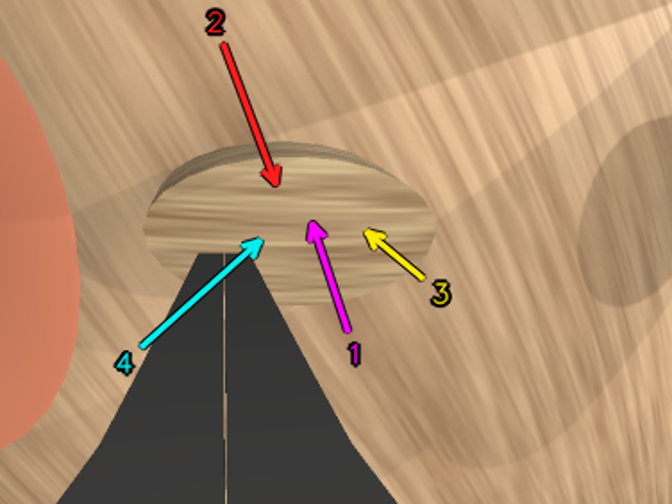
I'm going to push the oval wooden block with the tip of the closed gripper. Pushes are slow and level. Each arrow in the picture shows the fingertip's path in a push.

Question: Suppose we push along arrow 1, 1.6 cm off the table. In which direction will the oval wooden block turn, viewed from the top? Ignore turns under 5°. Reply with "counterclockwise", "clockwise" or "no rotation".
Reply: counterclockwise
